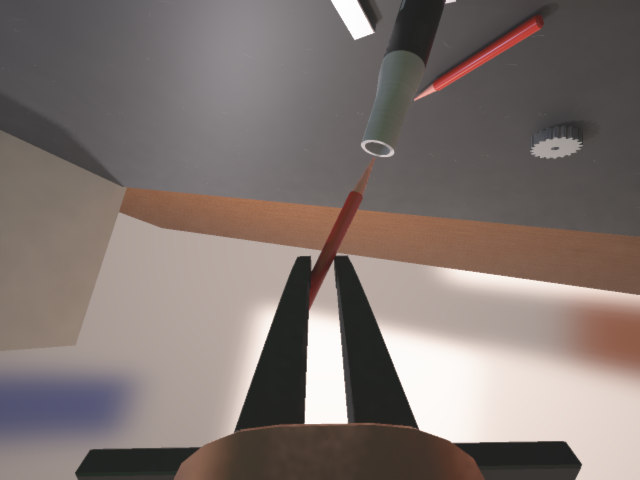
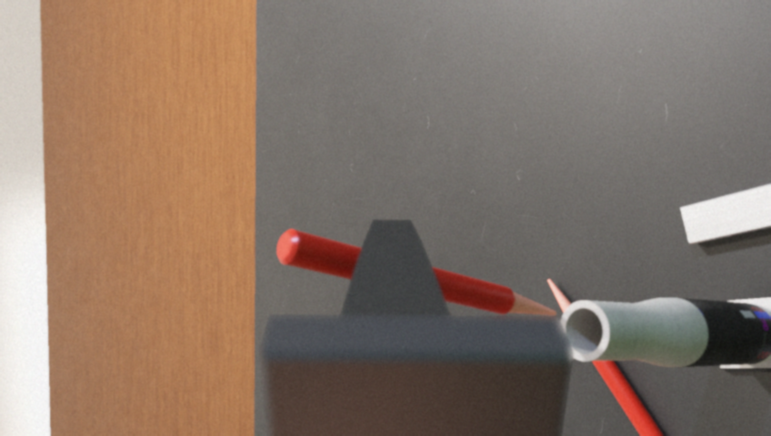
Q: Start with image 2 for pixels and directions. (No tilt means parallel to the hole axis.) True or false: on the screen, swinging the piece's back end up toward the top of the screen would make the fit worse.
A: True
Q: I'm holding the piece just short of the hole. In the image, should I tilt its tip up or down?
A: Up
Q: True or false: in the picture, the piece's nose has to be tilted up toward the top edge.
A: True
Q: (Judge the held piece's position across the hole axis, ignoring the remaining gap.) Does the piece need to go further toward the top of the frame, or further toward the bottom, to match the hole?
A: Further toward the bottom
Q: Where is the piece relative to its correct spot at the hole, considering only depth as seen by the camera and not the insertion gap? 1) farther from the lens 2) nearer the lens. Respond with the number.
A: 1
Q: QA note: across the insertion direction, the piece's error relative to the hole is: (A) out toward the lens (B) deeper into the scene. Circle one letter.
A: B
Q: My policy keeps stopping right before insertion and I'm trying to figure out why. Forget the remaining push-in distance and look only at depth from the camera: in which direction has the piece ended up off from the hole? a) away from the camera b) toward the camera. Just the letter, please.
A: a
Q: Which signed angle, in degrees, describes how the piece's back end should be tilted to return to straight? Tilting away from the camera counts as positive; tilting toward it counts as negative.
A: +3°
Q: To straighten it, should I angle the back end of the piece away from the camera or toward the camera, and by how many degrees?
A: Away from the camera, 3 degrees
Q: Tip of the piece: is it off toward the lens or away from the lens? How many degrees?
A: Away from the lens, 3°
